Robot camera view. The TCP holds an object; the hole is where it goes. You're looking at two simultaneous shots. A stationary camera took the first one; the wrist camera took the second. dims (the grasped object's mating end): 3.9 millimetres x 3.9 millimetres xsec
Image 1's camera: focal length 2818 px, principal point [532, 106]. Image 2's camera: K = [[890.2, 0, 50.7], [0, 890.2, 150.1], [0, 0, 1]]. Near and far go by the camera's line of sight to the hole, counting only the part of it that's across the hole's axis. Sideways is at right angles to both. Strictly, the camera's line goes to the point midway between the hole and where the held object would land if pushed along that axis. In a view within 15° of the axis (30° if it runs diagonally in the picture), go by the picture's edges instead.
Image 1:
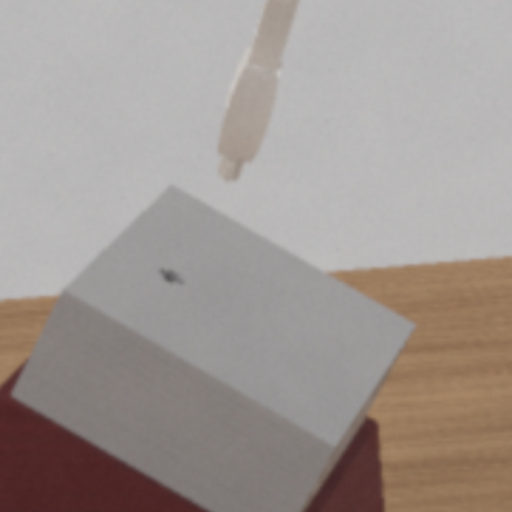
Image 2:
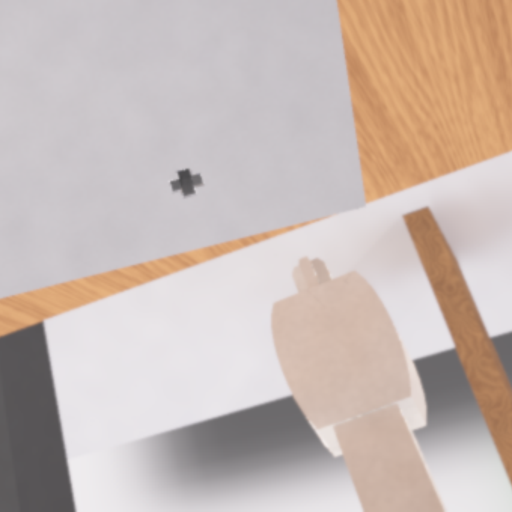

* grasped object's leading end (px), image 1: [227, 178]
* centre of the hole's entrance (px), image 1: [171, 276]
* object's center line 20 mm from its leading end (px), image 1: [260, 69]
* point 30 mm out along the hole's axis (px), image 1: [244, 133]
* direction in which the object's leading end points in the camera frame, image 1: [-0.31, 0.89, 0.33]
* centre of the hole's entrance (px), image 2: [186, 183]
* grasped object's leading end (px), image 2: [306, 264]
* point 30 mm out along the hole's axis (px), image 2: [227, 323]
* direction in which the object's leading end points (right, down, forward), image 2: [-0.07, -0.63, 0.77]
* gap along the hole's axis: 25.9 mm
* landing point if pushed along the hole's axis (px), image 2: [256, 151]
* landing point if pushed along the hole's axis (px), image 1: [163, 303]
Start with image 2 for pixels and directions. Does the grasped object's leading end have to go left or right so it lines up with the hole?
left
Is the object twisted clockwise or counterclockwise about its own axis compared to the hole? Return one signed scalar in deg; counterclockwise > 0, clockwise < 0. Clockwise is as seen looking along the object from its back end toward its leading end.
13
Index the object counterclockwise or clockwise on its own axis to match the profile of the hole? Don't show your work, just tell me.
clockwise
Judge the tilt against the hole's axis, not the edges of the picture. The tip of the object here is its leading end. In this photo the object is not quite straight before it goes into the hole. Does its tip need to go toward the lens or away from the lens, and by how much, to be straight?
Away from the lens, 9°
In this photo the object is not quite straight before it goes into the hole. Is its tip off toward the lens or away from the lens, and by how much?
Toward the lens, 9°
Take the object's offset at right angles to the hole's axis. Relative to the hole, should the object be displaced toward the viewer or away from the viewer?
Away from the viewer
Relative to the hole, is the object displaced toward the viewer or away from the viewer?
Toward the viewer
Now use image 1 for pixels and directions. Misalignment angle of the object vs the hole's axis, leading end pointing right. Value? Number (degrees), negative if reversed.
9
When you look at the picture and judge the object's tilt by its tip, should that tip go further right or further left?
The tip should go further left.
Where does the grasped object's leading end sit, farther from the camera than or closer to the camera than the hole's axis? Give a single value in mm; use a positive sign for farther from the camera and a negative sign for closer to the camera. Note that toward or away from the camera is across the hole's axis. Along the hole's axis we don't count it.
-10.7
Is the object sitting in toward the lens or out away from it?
in
